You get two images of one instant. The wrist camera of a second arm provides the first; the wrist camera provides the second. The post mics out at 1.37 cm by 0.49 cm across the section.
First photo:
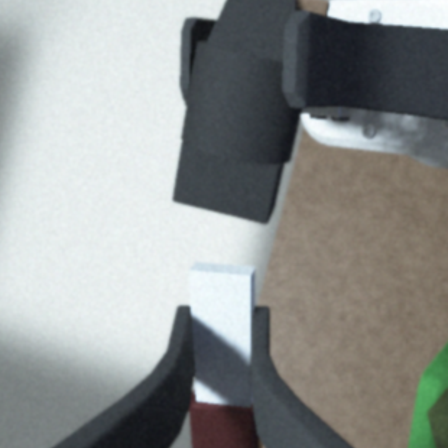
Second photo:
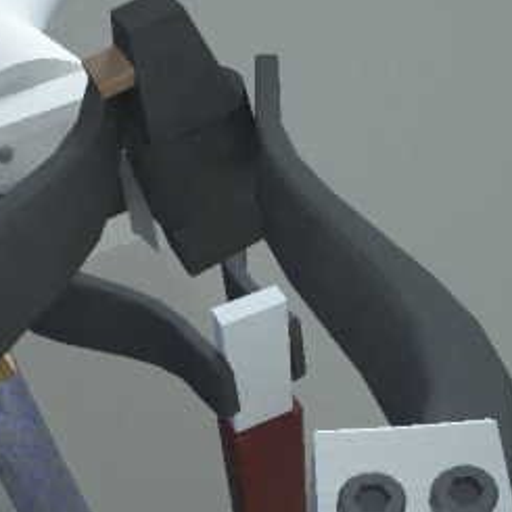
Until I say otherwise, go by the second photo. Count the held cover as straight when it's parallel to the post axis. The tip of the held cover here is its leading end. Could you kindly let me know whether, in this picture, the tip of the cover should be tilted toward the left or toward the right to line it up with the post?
The tip should be tilted toward the left.
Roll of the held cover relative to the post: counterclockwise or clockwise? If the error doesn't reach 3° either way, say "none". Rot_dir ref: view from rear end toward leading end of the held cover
none
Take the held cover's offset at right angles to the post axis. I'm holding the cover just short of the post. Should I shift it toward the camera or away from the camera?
I should shift it toward the camera.
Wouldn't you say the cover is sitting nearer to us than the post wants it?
No
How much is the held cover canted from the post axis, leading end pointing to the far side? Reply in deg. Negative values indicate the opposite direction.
5
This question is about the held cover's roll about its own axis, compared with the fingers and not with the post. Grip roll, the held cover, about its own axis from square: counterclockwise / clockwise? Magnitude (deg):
28° counterclockwise
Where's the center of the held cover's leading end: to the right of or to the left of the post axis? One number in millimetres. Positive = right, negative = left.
-3
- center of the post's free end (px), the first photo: (222, 268)
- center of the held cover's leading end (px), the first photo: (224, 205)
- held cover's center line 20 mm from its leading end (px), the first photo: (243, 109)
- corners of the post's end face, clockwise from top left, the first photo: (195, 261), (255, 266), (250, 276), (189, 270)
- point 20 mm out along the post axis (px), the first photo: (221, 179)
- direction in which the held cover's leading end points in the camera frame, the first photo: [-0.21, 0.89, 0.40]
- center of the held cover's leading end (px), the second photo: (227, 235)
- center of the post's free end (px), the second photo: (249, 304)
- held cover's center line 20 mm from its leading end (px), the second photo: (197, 155)
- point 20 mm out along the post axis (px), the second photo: (241, 226)
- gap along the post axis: 16 mm
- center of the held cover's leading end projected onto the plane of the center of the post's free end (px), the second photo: (233, 295)
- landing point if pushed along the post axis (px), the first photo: (225, 276)
